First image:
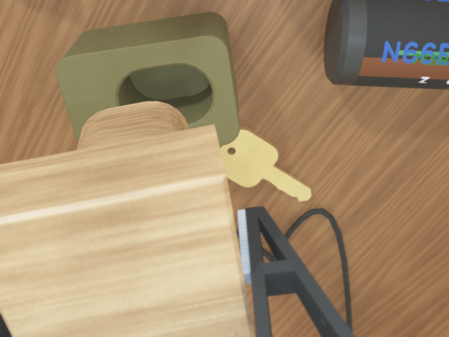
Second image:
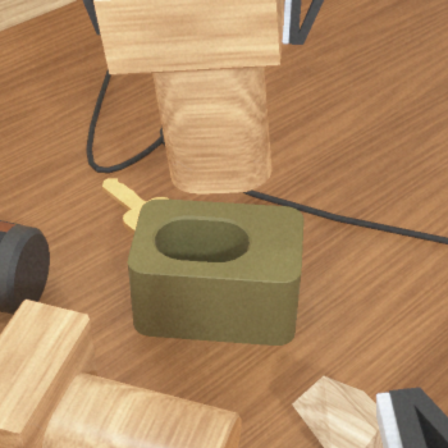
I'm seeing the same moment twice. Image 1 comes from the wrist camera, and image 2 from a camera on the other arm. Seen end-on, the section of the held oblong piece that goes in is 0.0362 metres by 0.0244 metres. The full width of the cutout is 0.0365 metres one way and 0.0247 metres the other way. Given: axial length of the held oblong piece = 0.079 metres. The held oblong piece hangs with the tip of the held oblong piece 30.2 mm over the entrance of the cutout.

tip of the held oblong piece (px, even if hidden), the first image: [135, 137]
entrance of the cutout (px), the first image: [165, 98]
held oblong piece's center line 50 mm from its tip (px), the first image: [130, 223]
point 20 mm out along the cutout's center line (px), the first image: [160, 121]
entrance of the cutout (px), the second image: [202, 238]
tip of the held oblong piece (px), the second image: [221, 174]
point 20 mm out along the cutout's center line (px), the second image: [201, 196]
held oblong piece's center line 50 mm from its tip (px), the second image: [204, 44]
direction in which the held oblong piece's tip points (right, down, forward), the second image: [0.12, 0.69, 0.72]
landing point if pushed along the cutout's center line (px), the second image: [220, 239]
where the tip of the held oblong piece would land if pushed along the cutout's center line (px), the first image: [146, 101]
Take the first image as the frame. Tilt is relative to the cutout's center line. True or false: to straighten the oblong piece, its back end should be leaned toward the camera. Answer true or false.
false
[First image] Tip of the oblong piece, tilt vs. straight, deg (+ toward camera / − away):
-3°
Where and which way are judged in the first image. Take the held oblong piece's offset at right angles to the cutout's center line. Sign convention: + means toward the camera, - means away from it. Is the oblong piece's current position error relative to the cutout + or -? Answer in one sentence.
The error is -.
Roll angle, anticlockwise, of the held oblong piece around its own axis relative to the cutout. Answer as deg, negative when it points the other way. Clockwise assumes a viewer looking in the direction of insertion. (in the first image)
0
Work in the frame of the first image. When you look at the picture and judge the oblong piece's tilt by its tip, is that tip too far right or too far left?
The tip is too far left.
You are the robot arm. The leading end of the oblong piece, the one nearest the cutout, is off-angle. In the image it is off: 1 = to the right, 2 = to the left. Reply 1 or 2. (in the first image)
2
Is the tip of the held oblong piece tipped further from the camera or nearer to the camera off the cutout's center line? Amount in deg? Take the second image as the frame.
nearer, 1 deg
